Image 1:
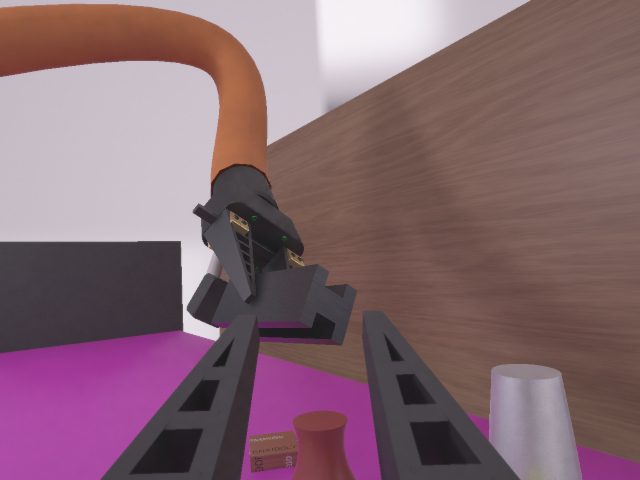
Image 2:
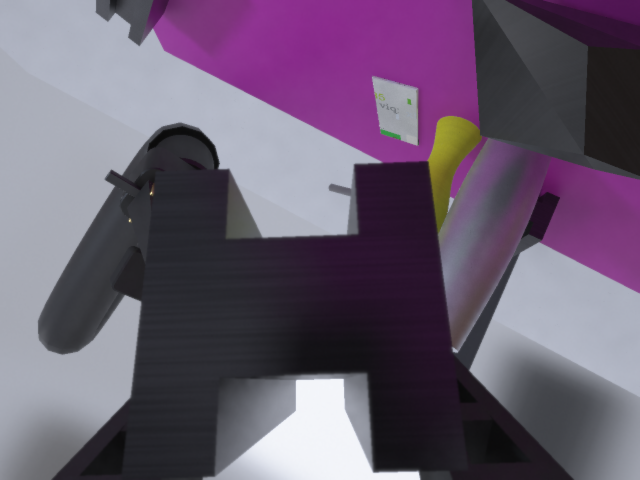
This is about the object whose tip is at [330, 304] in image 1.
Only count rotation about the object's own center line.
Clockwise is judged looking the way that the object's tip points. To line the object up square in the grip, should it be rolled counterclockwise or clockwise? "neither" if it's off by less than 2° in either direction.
neither
